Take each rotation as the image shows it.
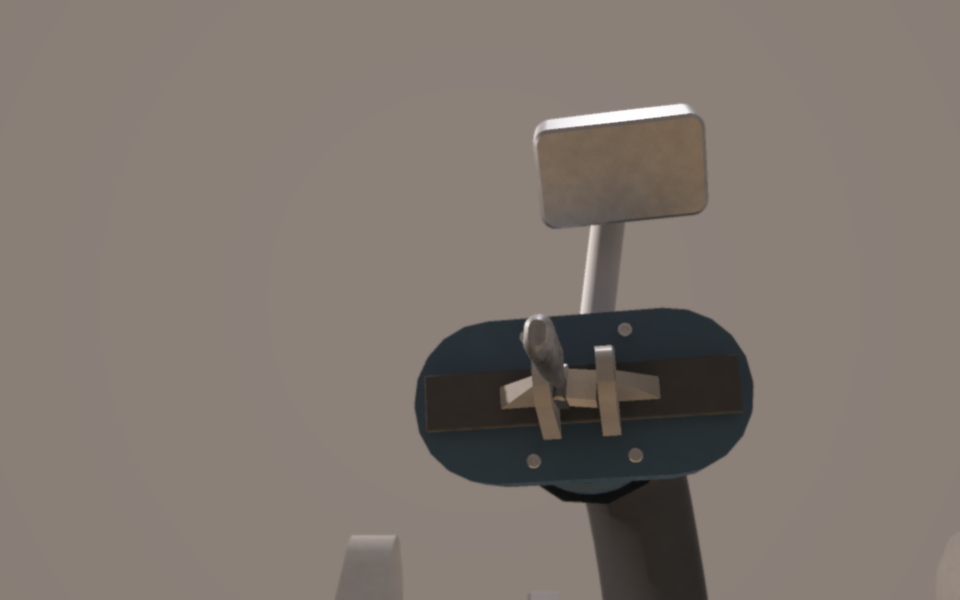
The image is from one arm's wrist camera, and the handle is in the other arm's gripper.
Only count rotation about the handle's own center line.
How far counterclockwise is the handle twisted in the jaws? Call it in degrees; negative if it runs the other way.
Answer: -7.4
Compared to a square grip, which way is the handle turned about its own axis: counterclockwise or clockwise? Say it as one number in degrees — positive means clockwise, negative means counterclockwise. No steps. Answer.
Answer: 7.4
